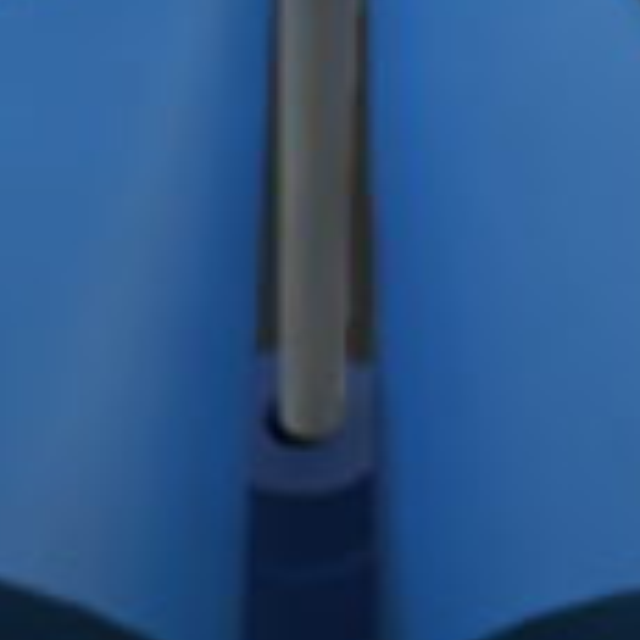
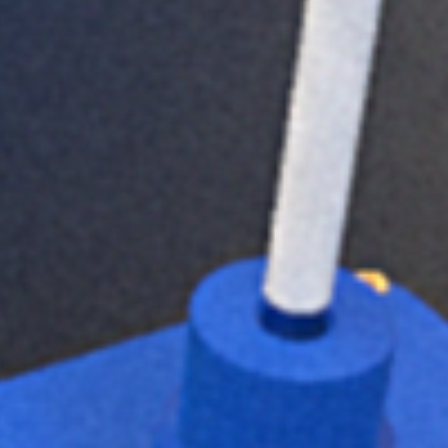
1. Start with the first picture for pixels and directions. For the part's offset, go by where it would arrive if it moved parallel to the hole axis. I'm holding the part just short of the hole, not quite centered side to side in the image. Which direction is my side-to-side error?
Rightward.
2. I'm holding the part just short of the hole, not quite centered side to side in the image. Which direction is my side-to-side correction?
Leftward.
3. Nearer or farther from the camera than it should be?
nearer
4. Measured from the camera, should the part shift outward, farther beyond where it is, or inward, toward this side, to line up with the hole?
Outward
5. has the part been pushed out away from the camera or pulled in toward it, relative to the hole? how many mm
pulled in toward the camera, 0.8 mm
